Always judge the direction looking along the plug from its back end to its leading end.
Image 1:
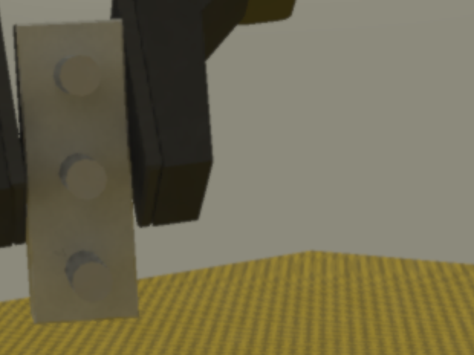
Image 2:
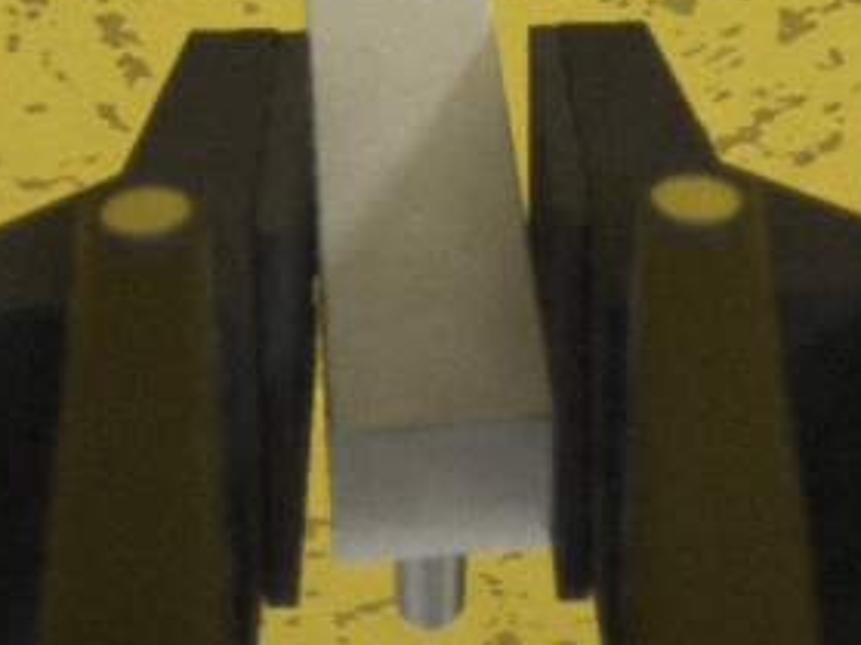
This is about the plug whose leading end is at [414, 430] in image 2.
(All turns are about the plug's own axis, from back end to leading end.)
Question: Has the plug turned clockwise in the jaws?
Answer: no
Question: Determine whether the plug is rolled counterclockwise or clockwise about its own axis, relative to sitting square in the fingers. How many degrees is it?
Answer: counterclockwise, 4°
